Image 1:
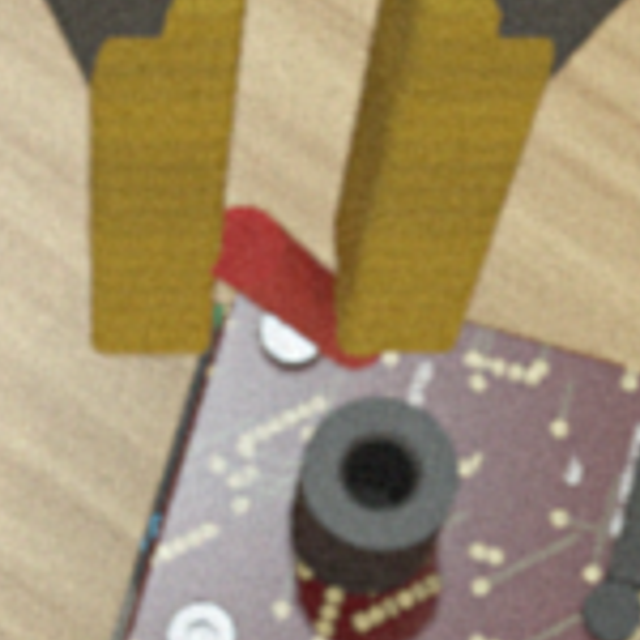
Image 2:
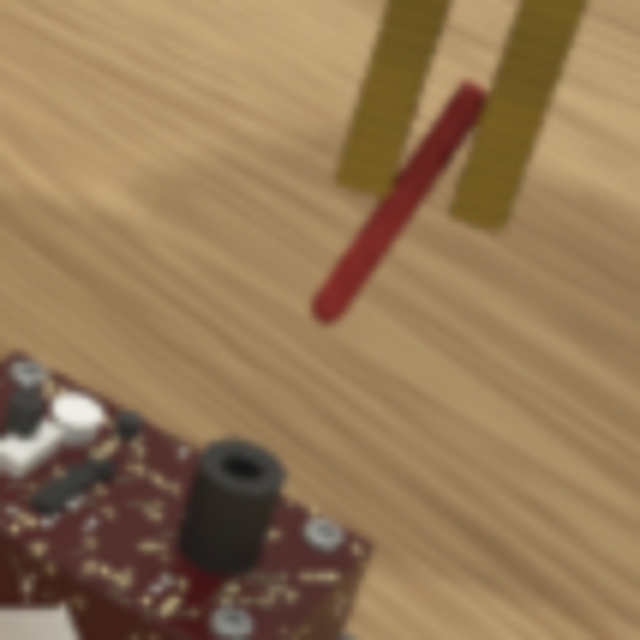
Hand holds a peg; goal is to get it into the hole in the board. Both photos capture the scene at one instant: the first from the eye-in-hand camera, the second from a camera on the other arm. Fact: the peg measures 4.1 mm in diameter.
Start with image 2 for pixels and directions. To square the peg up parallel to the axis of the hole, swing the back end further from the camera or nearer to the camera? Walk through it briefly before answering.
If it were straight, the peg would be seen about 60° from end-on
It's seen about 71° from end-on
Its back end leans 71 - 60 = 11° further from the camera, so its tip points nearer to the camera
Answer: nearer

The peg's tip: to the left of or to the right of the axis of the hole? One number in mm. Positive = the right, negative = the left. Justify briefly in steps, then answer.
Tip at [318, 320], hole at [242, 465]
Gap along the axis ≈ 23.7 mm
Pushed straight in, it lands at [269, 479]
Its miss has a component of 29.3 px to the right
Scale that way ≈ 8.12 px/mm
Offset = 29.3 / 8.12 = 3.6 mm
Answer: 3.6

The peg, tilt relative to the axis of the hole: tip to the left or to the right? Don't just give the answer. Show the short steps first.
Tip at [318, 320]
30 mm back along its center line: [465, 108]
If it were straight, that would be at [390, 93]
The difference has a component of 77.9 px to the right
At about 9.19 px/mm, that's 77.9 / 9.19 = 8.5 mm
Its back end leans asin(8.5 / 30) = 16° that way, so its tip points to the left
Answer: left

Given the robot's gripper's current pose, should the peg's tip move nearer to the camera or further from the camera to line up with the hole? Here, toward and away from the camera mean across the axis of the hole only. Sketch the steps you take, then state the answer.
Image 2: tip at [318, 320], hole at [242, 465]
Image 1: tip at [360, 341], hole at [380, 471]
Let g be the gap along the axis, d the offset away from image 2's camera, and s the offset to the right in image 2
s ≈ 3.6 mm
In image 2 it looks 18.8 mm out along the axis: 0.82 g + 0.57 d = 18.8
In image 1 it looks 7.1 mm out along the axis: 0.31 g - 0.88 d - 0.37 s = 7.1
Solving: g = 23.8 mm, d = -1.2 mm
Answer: further
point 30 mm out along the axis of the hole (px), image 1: [433, 322]
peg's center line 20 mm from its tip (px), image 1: [294, 287]
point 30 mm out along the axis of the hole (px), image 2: [304, 262]
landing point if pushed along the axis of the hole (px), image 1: [327, 456]

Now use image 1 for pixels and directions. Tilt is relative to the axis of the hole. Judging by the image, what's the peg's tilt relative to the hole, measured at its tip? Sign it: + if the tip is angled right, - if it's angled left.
12°
